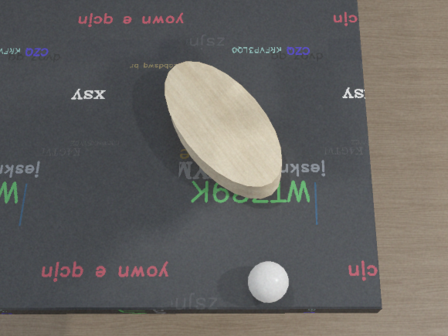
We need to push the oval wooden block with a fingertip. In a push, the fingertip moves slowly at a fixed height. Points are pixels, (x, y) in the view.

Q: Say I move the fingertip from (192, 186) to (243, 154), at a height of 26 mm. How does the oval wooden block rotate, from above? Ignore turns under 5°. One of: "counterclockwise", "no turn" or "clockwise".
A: counterclockwise
